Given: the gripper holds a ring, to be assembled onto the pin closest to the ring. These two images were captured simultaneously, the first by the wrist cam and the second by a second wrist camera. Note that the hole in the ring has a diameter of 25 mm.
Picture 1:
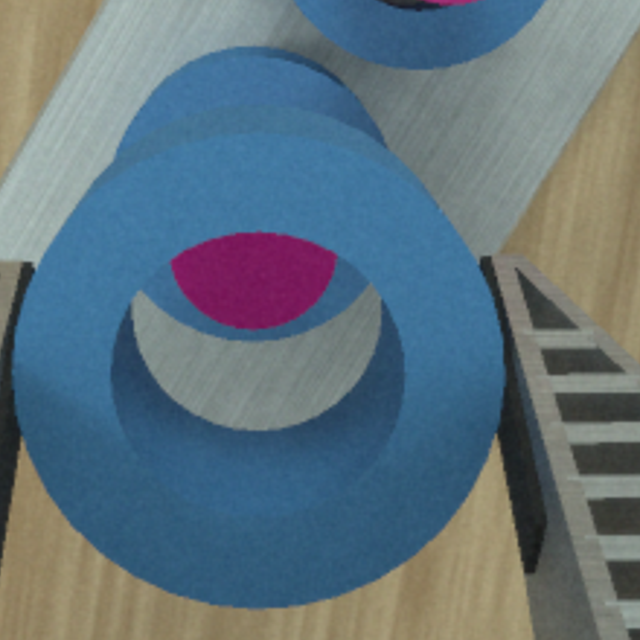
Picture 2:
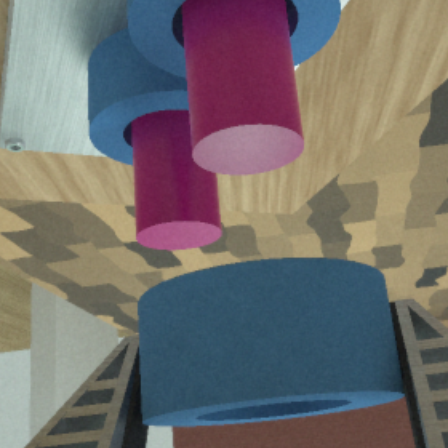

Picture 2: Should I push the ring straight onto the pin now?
Yes. It's lined up and straight, so guide it straight on.
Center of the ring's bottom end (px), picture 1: [256, 310]
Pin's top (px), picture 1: [253, 247]
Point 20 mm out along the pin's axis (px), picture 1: [253, 293]
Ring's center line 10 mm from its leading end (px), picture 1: [257, 342]
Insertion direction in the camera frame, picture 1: [0.01, -0.11, 0.99]
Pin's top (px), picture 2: [248, 151]
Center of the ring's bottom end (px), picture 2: [261, 294]
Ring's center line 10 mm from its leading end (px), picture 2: [267, 353]
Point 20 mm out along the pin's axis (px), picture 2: [259, 255]
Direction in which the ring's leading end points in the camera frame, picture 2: [-0.10, -0.94, 0.34]
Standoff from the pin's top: 26.9 mm
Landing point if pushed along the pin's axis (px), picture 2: [247, 152]
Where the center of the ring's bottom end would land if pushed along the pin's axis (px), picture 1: [255, 246]

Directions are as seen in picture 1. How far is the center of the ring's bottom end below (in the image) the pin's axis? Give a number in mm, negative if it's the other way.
-0.2
